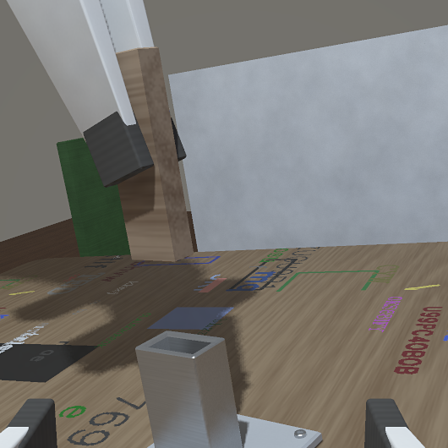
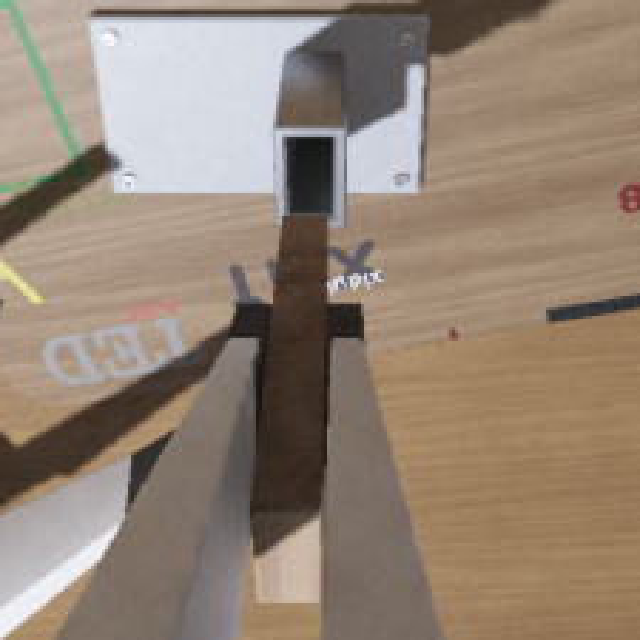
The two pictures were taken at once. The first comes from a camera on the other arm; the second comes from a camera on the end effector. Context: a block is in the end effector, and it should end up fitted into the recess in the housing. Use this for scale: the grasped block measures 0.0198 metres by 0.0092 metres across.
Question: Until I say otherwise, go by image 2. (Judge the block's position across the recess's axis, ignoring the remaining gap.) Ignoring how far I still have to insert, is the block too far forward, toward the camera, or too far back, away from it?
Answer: It's too far forward.
